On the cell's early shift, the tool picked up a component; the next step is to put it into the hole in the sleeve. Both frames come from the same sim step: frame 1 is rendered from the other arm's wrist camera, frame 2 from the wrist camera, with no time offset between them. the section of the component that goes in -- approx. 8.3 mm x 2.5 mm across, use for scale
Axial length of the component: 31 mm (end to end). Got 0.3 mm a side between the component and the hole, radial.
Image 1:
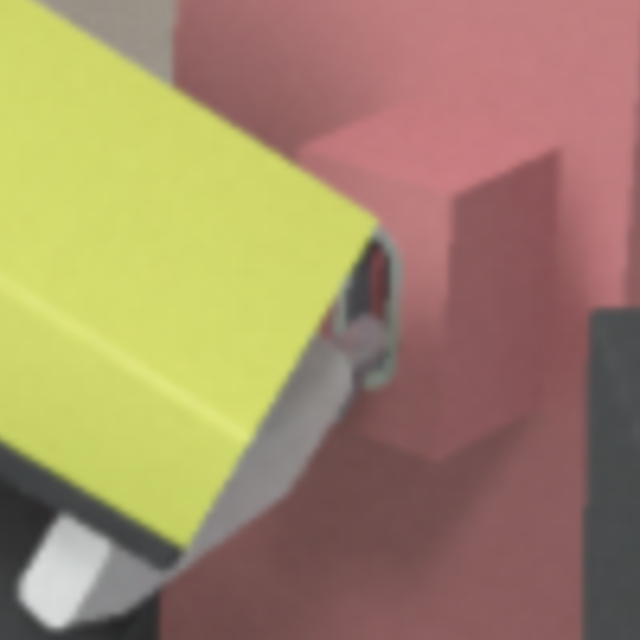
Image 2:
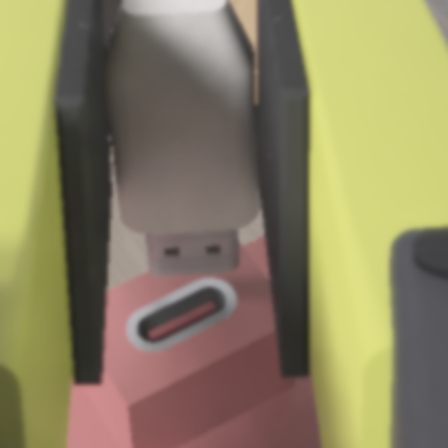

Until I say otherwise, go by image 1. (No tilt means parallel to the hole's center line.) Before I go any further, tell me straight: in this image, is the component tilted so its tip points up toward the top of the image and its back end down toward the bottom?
Yes
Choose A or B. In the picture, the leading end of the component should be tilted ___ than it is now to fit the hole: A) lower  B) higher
A
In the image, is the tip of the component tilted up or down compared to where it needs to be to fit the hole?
up
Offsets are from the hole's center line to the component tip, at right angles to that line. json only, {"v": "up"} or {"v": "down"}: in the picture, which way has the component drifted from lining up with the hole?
{"v": "down"}
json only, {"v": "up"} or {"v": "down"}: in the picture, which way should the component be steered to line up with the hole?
{"v": "up"}
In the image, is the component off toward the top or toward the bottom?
Bottom
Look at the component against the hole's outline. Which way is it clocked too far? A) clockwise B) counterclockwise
A
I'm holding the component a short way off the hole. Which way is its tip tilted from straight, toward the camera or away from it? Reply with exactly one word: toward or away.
away
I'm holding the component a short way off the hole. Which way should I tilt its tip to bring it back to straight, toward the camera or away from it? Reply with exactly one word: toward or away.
toward
